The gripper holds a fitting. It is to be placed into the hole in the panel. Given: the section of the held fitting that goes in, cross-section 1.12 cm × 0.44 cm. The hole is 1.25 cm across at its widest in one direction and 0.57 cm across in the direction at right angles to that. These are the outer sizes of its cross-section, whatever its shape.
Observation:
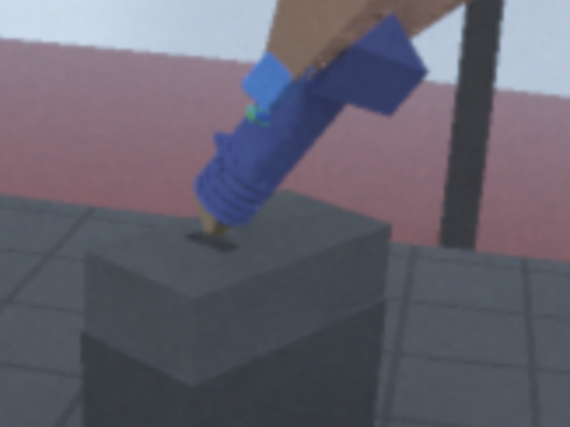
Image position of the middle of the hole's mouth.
(211, 241)
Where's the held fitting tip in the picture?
(207, 217)
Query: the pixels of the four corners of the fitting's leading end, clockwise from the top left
(192, 197), (208, 200), (222, 237), (207, 234)
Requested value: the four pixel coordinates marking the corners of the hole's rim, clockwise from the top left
(182, 236), (200, 230), (241, 246), (223, 253)
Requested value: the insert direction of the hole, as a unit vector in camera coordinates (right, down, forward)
[-0.09, 0.95, 0.29]
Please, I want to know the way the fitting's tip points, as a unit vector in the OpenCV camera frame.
[-0.60, 0.67, 0.45]
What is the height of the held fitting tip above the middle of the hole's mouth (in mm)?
6 mm
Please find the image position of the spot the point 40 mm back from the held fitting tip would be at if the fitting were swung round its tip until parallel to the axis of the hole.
(218, 34)
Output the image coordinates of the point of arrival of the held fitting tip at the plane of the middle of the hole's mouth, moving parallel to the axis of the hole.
(206, 243)
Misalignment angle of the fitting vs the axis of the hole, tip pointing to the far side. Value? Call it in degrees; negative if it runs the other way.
19
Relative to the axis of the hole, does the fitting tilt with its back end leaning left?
no
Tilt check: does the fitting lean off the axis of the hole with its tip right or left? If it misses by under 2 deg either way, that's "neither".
left
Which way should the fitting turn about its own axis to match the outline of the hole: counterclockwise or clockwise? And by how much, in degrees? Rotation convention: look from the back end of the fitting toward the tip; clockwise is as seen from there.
Hard to tell from this view: probably between 4 deg clockwise and 28 deg counterclockwise. I'd look again from closer, or from another side.
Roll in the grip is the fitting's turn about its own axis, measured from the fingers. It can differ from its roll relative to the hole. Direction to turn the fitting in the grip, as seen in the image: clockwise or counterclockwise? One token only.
counterclockwise
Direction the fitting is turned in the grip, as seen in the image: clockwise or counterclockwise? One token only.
clockwise
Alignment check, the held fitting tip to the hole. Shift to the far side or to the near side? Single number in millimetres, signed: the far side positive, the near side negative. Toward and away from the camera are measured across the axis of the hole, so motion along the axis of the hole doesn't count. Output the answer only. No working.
1
